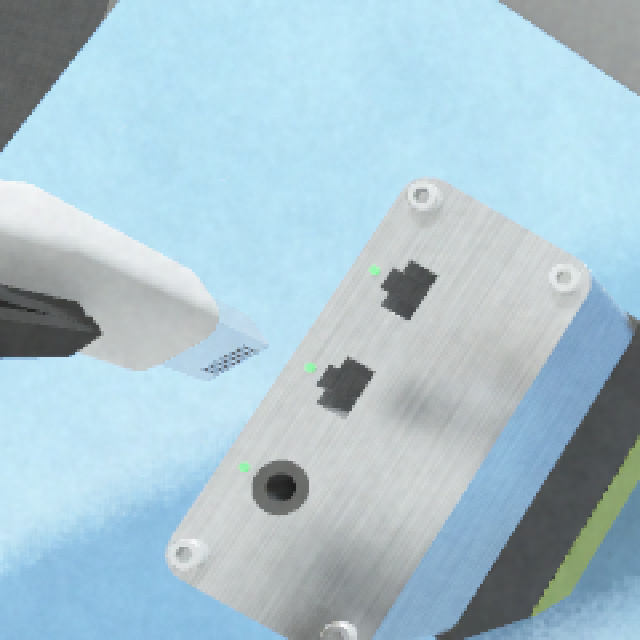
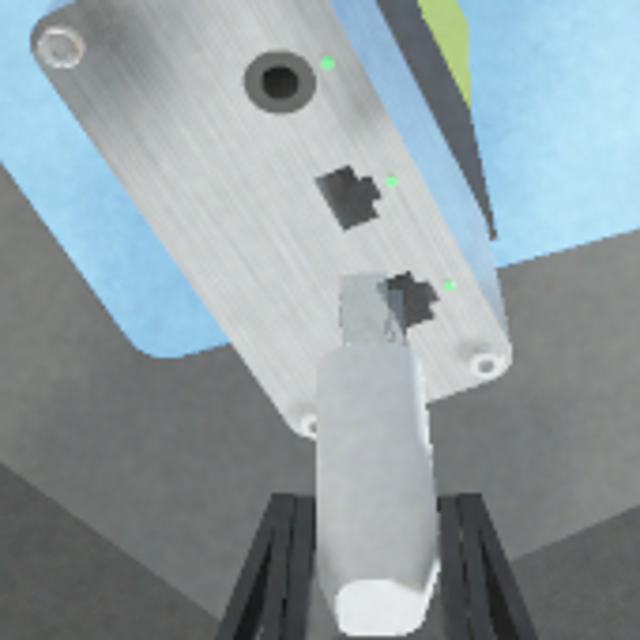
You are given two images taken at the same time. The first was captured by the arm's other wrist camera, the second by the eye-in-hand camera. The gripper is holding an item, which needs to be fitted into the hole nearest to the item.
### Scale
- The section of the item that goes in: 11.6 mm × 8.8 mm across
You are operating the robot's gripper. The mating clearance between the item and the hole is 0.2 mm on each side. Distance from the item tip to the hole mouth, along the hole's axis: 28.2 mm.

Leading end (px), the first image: (229, 348)
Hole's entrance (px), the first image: (346, 387)
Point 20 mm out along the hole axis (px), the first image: (278, 367)
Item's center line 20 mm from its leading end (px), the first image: (131, 306)
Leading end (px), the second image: (364, 302)
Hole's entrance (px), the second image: (346, 198)
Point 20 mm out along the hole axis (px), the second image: (346, 273)
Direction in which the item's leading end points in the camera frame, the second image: [-0.05, -0.54, 0.84]
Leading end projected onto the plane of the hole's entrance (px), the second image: (361, 192)
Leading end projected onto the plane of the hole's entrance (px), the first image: (334, 381)
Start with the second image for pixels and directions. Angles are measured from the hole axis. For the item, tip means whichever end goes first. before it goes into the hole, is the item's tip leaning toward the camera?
yes
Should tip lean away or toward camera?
away
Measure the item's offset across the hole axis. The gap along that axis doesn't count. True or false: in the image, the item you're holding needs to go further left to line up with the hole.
True
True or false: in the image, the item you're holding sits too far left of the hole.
False
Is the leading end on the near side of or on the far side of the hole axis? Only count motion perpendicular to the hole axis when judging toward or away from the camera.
Near side
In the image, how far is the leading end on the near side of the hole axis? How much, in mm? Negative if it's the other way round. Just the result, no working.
1.3
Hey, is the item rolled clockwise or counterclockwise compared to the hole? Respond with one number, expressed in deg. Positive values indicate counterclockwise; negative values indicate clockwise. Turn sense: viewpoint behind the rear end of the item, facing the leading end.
-25
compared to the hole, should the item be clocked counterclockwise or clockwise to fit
counterclockwise
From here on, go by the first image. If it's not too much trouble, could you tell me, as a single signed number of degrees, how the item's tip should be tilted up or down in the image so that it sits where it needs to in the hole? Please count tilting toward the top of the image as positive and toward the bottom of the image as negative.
+5°
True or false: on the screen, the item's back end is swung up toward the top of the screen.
True
